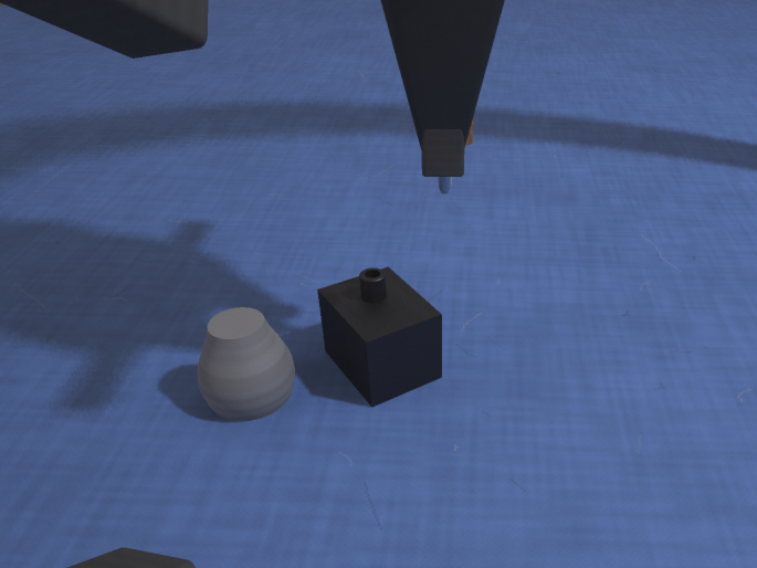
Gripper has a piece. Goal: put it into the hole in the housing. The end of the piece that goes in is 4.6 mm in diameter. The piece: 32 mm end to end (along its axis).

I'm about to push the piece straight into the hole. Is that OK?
No. Tilt the piece's back end 8.0° away from the camera, pivoting on its tip. Move the piece 28 mm left and 4 mm away from the camera. Then push it straight in.
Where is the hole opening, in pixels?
[372, 273]
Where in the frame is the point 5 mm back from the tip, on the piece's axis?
[444, 179]
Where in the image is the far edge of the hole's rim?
[372, 269]
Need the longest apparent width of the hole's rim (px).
16
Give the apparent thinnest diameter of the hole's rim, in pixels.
8
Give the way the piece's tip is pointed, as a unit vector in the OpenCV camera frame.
[-0.04, 0.73, 0.68]
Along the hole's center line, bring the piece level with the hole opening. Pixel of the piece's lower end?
[444, 276]
